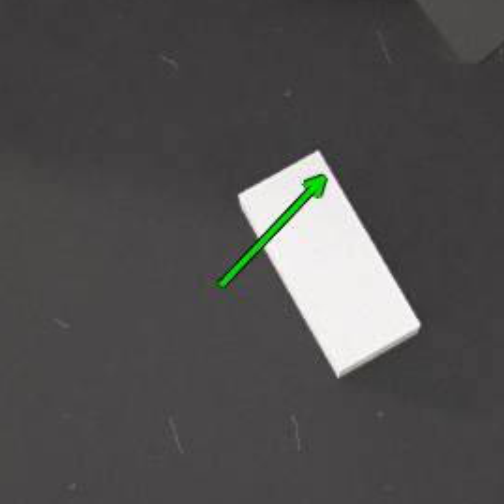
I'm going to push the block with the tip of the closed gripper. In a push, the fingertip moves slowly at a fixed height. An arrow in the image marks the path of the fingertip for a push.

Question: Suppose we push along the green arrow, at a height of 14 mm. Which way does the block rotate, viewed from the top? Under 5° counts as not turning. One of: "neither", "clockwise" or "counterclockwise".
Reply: clockwise
